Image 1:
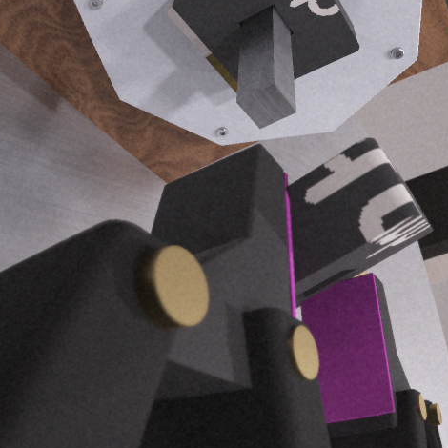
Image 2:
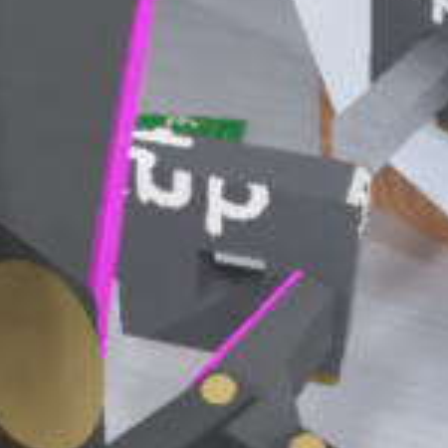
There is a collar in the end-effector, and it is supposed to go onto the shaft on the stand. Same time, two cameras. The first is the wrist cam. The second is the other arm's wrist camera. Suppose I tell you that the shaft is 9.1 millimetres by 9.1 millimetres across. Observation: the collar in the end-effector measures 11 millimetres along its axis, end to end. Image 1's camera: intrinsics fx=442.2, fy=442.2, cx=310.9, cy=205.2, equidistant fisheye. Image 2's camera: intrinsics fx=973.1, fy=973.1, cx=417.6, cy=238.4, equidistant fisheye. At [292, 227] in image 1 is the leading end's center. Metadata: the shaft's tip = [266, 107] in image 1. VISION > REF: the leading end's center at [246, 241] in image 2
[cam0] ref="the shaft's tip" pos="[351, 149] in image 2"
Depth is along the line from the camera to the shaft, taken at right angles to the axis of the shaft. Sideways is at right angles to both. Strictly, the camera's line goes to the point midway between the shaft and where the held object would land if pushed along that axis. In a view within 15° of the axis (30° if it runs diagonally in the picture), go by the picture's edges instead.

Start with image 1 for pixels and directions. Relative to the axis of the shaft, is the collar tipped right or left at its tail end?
right

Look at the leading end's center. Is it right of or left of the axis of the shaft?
right

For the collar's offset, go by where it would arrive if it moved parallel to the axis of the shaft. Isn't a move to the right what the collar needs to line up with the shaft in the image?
No

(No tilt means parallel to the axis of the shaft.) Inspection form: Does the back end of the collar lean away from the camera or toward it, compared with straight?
The back end leans 18° away from the camera.

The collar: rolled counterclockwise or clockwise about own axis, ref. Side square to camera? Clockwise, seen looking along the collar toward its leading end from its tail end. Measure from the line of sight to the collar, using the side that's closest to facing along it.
counterclockwise

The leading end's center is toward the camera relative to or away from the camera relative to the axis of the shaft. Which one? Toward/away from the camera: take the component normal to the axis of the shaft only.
toward

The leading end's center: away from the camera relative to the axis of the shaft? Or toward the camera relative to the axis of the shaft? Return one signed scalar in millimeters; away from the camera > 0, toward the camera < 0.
-0.9

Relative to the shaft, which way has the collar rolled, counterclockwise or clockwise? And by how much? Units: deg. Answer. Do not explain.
clockwise, 1°

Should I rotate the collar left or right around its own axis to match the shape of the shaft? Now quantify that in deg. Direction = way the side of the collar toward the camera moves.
left, 1°
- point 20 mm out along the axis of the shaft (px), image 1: [268, 181]
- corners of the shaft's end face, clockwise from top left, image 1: [236, 102], [274, 83], [296, 112], [260, 129]
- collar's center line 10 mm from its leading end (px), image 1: [320, 282]
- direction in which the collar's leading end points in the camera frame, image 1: [-0.46, -0.85, 0.25]
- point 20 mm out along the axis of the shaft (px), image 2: [282, 214]
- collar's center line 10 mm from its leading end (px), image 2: [231, 279]
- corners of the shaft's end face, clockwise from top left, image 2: [331, 120], [372, 141], [371, 176], [332, 156]
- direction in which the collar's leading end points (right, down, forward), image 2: [0.10, -0.60, 0.79]
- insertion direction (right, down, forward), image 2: [0.56, -0.61, 0.56]
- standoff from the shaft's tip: 30.5 mm
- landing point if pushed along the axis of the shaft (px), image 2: [356, 137]
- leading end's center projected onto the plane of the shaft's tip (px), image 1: [284, 103]

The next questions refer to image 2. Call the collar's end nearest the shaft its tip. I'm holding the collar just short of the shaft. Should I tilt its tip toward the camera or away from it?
Toward the camera.

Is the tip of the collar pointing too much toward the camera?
No
